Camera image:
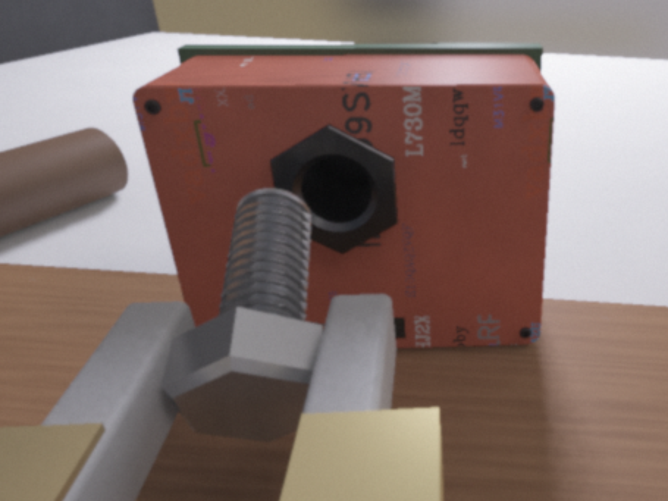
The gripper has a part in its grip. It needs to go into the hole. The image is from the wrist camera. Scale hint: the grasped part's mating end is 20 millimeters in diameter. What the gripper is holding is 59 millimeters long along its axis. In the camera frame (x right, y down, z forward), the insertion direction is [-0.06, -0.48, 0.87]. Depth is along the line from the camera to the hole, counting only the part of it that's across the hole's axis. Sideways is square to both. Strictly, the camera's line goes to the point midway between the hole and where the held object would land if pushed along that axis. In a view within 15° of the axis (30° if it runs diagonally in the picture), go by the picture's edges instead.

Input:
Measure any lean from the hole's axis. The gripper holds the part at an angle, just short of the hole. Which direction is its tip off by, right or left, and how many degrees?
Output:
Left, 14 degrees
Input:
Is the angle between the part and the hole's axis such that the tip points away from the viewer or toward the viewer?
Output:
Toward
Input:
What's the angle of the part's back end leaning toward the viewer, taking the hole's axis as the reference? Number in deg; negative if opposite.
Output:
-16
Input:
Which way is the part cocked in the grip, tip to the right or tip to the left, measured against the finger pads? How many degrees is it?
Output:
4° left
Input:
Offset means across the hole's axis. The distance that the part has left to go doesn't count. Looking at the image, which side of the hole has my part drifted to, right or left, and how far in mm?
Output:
Left, 13 mm
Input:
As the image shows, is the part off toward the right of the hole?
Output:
No
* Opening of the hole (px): (335, 193)
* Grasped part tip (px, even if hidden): (274, 213)
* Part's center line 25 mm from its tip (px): (266, 285)
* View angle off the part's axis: 45°
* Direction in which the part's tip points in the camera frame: [-0.13, -0.76, 0.64]
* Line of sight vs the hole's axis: 24°
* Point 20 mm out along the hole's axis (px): (324, 222)
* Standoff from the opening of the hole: 14 mm
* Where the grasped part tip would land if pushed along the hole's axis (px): (285, 194)
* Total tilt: 21°
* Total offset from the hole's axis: 14 mm
